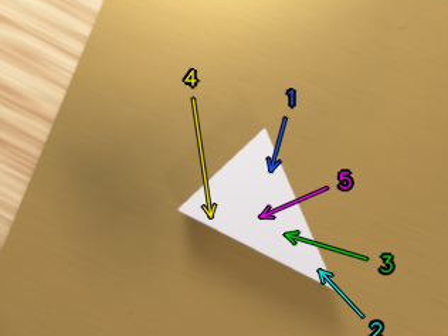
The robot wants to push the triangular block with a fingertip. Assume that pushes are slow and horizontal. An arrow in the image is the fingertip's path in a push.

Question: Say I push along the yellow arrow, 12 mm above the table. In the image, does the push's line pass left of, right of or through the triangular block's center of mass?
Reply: Left of it

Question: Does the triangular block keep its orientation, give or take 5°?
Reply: No
